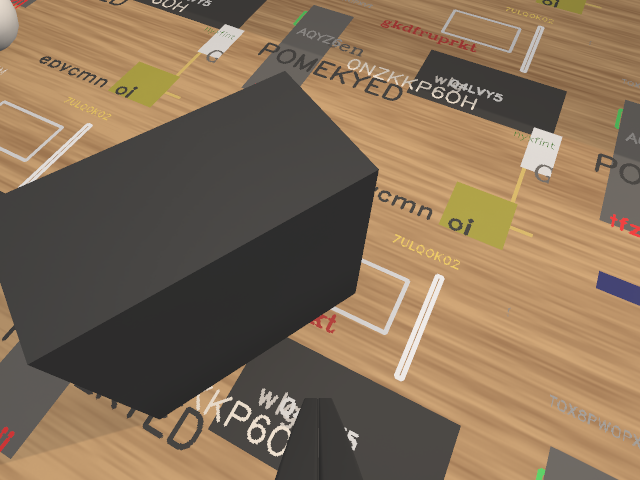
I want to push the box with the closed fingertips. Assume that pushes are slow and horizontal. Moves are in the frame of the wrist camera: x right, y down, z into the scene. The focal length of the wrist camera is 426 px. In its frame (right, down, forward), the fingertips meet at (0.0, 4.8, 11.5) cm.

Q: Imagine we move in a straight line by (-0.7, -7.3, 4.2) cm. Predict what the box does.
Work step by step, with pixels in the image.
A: The push goes from (318, 417) to (299, 172).
In the image, it goes mostly up.
The center of mass is at (216, 261). Projected to the push's height, it's at (205, 237).
The push's line passes right of the center of mass.
Pushing up, right of the center of mass, turns it counterclockwise.
Answer: It slides, and turns counterclockwise by about 30° (seen from above).

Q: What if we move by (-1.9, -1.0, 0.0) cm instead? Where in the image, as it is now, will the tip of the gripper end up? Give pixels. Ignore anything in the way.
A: (247, 382)

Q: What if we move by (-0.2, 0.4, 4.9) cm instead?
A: (314, 374)
